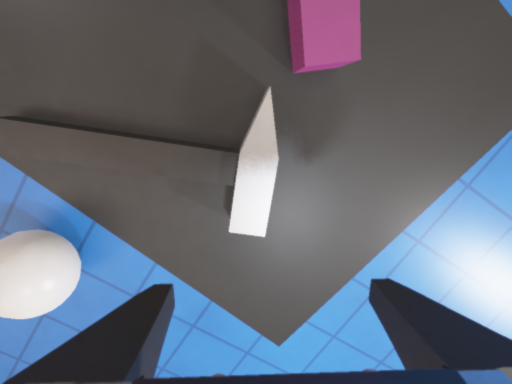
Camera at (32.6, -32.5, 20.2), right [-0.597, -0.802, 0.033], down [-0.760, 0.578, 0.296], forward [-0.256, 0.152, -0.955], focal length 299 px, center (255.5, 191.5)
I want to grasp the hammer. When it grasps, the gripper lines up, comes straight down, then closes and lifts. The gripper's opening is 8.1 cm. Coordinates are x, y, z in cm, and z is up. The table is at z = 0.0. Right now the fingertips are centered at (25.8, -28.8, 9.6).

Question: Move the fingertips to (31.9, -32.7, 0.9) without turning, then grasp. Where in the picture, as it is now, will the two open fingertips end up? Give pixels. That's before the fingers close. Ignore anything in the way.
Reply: (188, 106) and (319, 105)

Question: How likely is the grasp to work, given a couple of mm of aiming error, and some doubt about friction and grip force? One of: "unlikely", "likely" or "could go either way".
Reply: could go either way
